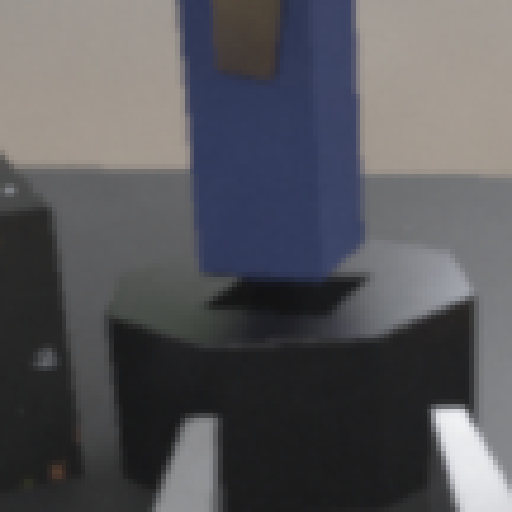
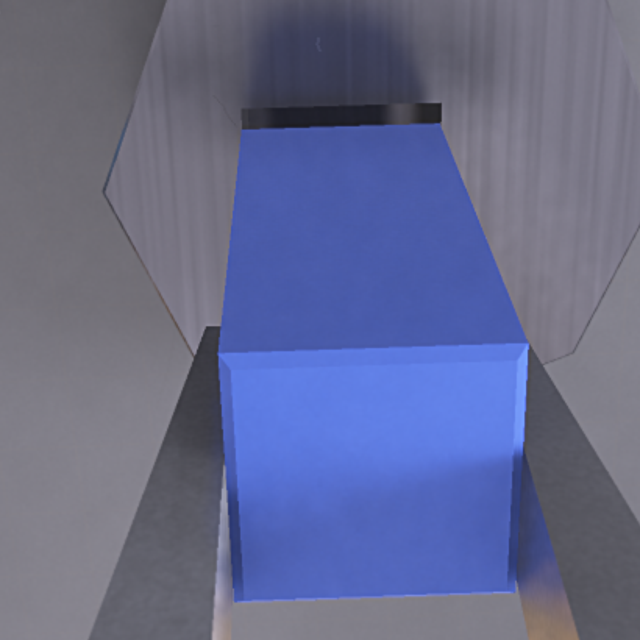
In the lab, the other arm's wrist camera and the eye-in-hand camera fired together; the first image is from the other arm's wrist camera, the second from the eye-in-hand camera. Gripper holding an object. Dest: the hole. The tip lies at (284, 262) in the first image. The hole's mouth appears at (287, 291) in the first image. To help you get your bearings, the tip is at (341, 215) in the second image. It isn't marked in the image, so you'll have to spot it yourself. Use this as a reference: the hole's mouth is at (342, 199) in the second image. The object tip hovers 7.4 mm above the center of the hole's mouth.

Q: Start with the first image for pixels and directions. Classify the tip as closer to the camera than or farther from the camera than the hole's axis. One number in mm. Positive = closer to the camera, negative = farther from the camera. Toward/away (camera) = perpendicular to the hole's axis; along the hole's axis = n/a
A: 0.4
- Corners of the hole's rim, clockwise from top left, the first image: (198, 308), (251, 269), (371, 275), (328, 316)
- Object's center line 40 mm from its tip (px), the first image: (274, 90)
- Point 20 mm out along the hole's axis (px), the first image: (282, 209)
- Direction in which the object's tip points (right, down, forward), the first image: [0.06, 0.94, 0.32]
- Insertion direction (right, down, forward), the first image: [0.06, 0.94, 0.32]
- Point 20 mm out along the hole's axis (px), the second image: (349, 248)
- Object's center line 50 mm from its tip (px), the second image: (361, 374)
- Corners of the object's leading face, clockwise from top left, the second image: (250, 134), (430, 128), (428, 292), (257, 297)
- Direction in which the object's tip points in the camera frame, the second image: [-0.02, -0.39, 0.92]
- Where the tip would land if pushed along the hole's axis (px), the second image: (339, 198)
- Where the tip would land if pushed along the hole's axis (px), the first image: (286, 292)
